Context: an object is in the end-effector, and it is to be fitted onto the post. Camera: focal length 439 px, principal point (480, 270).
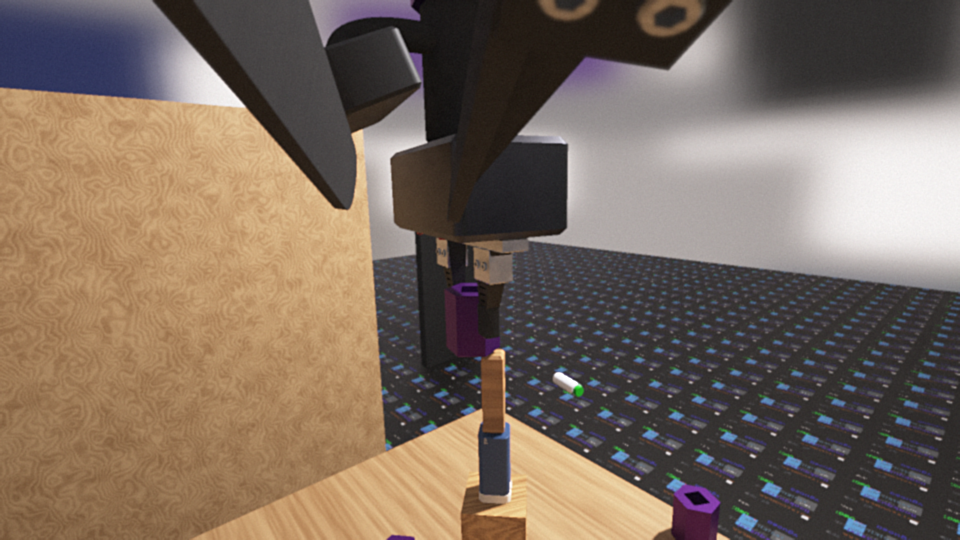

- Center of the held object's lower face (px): (473, 347)
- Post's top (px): (492, 352)
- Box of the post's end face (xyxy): [482, 348, 502, 356]
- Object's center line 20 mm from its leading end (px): (472, 314)
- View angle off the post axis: 68°
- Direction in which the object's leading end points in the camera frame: [0.02, 0.97, 0.23]
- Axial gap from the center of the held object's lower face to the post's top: 2.9 mm
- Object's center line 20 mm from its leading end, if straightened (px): (472, 314)
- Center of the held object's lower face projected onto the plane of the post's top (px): (473, 351)
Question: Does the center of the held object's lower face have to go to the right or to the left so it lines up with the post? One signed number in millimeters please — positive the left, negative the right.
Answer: -11.2
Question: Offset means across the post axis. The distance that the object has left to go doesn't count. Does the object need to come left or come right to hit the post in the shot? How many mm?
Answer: Right, 11.2 mm
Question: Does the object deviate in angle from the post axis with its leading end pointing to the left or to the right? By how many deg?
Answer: 0°
